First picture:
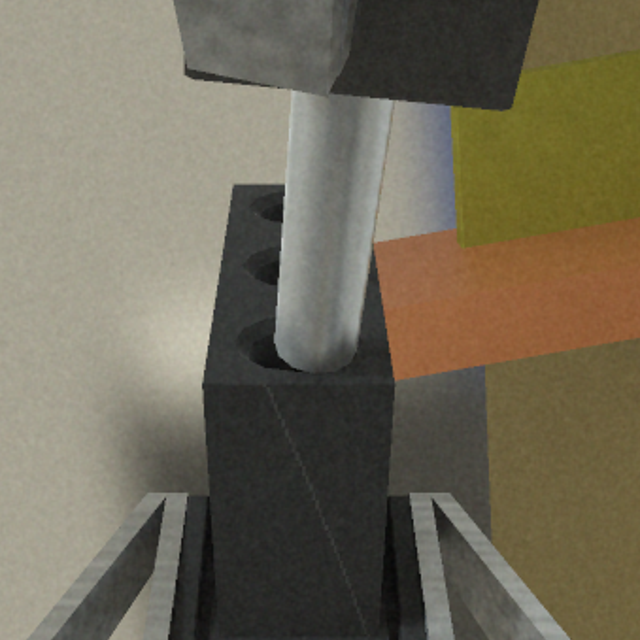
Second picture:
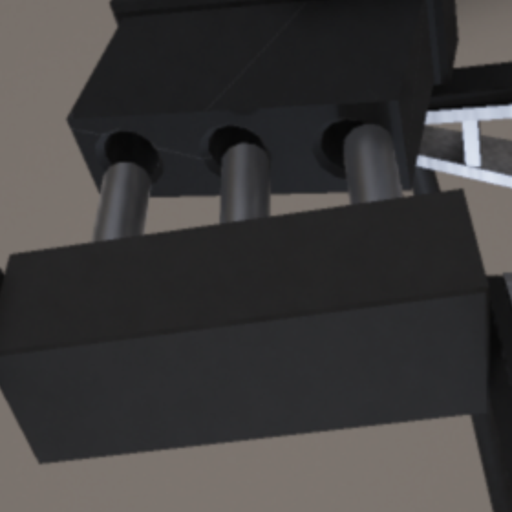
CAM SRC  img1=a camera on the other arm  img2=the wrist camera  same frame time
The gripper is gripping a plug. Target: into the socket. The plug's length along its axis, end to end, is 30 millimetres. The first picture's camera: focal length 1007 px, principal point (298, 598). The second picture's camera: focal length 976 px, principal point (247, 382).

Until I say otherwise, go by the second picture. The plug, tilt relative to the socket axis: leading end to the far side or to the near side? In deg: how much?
far side, 11°

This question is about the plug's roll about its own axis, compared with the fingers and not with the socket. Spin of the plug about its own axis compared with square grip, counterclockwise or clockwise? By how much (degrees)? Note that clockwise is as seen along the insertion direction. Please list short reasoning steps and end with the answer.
Across its leading end, its midline runs from (106, 185) to (390, 142)
Square in the fingers, that would run from (101, 162) to (389, 166)
So it's rolled about 11° counterclockwise
=> counterclockwise, 11°

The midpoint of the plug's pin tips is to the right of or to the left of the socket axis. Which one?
right

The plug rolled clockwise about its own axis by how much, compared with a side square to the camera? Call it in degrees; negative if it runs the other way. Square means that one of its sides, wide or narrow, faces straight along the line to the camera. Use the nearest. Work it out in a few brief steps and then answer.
Across its leading end, its midline runs from (106, 185) to (390, 142)
Square to the camera, that would run from (101, 162) to (390, 166)
So it's rolled about 11° counterclockwise
=> -11

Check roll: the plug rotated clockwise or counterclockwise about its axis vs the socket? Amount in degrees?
clockwise, 3°

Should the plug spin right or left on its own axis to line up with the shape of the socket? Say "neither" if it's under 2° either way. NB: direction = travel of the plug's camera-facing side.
left

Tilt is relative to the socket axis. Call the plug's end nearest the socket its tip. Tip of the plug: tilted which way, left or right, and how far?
11° to the left

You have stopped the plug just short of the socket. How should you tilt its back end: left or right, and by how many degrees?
Left, 11°

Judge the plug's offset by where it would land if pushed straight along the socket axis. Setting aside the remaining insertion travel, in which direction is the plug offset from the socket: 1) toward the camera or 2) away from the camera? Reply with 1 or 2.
1

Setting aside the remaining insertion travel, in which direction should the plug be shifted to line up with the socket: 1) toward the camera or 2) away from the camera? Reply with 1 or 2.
2
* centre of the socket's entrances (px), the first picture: (298, 265)
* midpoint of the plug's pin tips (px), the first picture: (324, 222)
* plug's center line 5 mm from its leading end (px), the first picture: (331, 150)
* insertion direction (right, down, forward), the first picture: [0.00, 0.77, 0.64]
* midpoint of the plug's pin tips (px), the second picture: (245, 164)
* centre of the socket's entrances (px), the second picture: (235, 154)
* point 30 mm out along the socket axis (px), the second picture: (148, 381)
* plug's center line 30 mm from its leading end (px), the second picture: (242, 382)
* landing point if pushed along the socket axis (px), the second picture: (254, 140)
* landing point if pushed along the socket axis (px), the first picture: (323, 279)

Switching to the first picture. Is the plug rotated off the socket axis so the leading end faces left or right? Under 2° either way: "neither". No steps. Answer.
left

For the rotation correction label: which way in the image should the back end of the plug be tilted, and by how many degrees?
Left, 4°

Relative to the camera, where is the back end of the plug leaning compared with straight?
Toward the camera

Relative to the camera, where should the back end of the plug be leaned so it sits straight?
Away from the camera
